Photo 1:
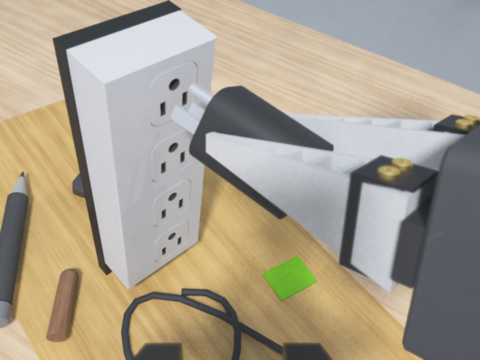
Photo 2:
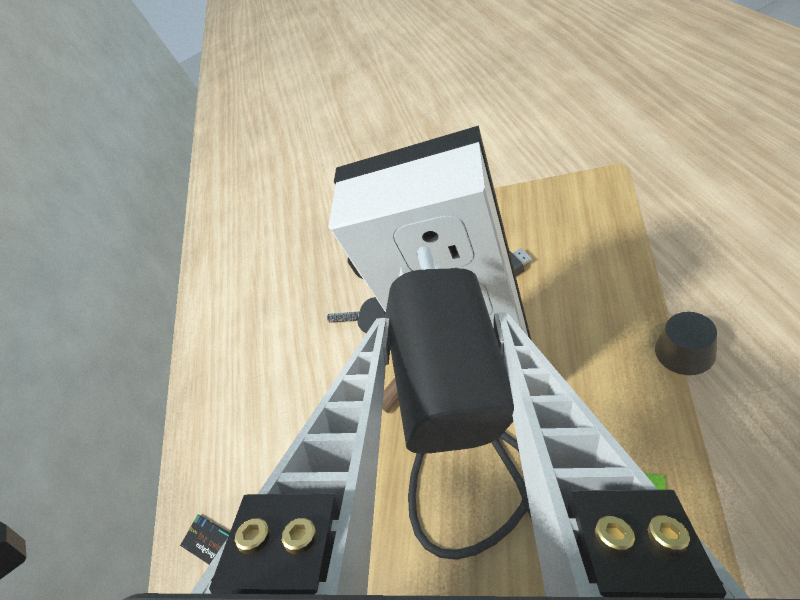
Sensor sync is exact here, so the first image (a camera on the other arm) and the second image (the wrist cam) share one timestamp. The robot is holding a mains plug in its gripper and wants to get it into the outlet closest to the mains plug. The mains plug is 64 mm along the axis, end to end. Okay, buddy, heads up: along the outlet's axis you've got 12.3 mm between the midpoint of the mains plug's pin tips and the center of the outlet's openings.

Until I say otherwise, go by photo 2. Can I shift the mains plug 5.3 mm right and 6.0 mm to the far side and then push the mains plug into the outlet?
No. Tilt the mains plug's tail end 10° left, pivoting on its tip. Roll it 27° counterclockwise, as seen from its tail end. Then make that move, and slide it straight in.

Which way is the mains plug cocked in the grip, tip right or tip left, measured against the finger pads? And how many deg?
9° left
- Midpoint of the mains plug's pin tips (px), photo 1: (186, 99)
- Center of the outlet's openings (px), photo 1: (174, 95)
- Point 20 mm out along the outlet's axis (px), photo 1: (202, 118)
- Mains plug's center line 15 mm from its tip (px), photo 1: (212, 117)
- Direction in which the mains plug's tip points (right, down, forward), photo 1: [-0.78, -0.56, 0.27]
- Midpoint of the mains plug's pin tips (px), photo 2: (420, 260)
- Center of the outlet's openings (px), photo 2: (434, 247)
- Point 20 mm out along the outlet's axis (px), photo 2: (435, 287)
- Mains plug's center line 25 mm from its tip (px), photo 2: (434, 318)
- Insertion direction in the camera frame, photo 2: [0.03, -0.80, 0.59]
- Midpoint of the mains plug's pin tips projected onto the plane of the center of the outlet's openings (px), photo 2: (420, 236)
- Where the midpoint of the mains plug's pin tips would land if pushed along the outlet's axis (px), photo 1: (168, 84)
